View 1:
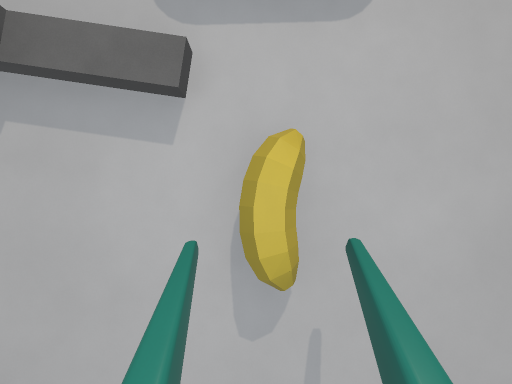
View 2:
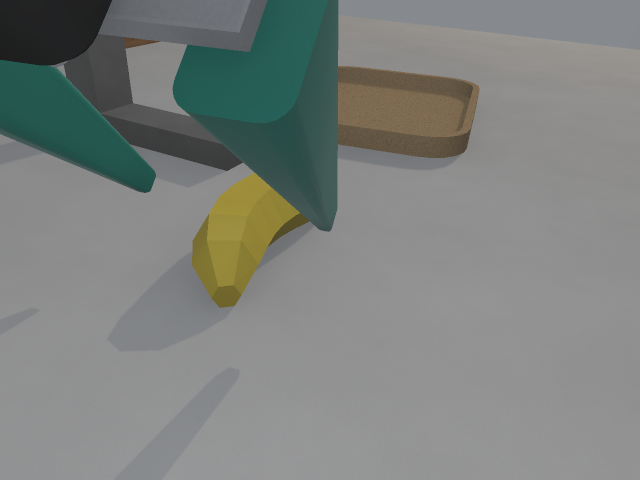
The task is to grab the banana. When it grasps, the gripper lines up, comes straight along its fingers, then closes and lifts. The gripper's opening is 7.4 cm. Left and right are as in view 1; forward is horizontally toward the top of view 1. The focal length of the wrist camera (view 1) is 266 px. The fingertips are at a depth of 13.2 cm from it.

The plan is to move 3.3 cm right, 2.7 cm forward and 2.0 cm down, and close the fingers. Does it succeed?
No
